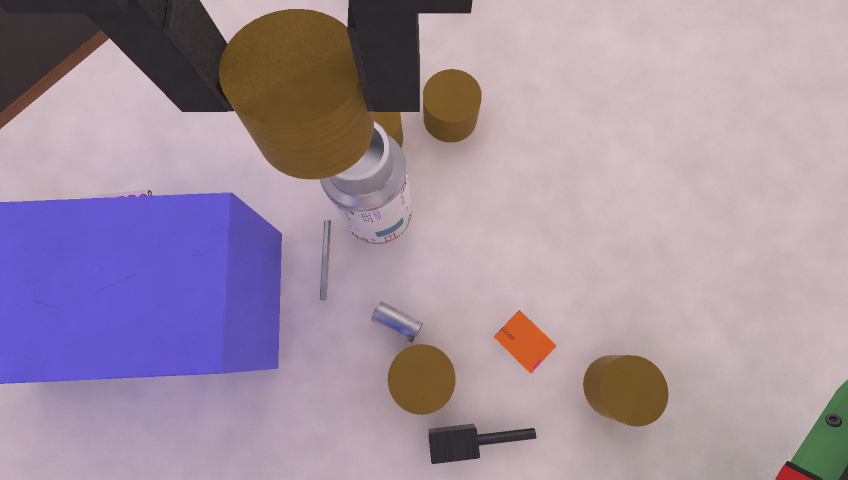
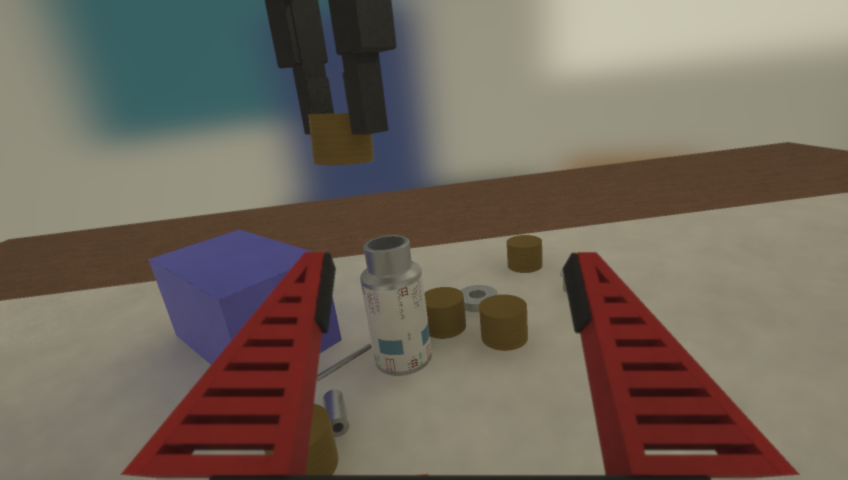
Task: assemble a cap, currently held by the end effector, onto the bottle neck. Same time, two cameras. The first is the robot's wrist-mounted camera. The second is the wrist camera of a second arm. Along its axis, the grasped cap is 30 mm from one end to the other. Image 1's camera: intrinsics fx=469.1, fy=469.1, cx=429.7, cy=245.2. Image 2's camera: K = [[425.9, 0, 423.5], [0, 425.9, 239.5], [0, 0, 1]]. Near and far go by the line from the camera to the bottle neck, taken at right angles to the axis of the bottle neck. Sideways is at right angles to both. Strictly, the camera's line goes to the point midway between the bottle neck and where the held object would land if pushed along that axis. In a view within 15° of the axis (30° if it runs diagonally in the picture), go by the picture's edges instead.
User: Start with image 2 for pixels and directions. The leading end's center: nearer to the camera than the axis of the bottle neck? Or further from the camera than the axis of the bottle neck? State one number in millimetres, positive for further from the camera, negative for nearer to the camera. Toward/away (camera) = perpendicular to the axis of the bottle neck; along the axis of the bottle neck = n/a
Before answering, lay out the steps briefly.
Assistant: Image 2: leading end at x=343, y=161, bottle neck at x=386, y=242
Image 1: leading end at x=315, y=127, bottle neck at x=355, y=148
Let g be the gap along the axis, d the offset away from image 2's camera, and s the offset to the right in image 2
s ≈ -19.3 mm
In image 2 it looks 55.9 mm out along the axis: 0.94 g + 0.34 d + 0.01 s = 55.9
In image 1 it looks 10.2 mm out along the axis: 0.44 g + 0.75 d + 0.5 s = 10.2
Solving: g = 63.6 mm, d = -10.8 mm
Final answer: -10.8
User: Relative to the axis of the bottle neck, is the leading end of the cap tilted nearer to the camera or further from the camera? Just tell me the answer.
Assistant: Nearer
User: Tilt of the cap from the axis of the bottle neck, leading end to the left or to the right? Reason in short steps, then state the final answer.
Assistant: Leading end at x=343, y=161
20 mm back along its center line: x=341, y=129
If it were straight, that would be at x=338, y=130
The difference has a component of 2.9 px to the right
At about 1.6 px/mm, that's 2.9 / 1.6 = 1.8 mm
Its top leans asin(1.8 / 20) = 5° that way, so its leading end points to the left
Final answer: Left
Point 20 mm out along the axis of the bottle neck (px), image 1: x=347, y=128
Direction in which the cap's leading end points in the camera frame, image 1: [-0.01, 0.33, 0.94]
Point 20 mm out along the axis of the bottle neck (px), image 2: x=382, y=216
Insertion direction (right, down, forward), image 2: [0.11, 0.93, 0.35]
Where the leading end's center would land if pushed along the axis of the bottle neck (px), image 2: x=360, y=252
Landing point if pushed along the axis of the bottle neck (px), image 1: x=348, y=192
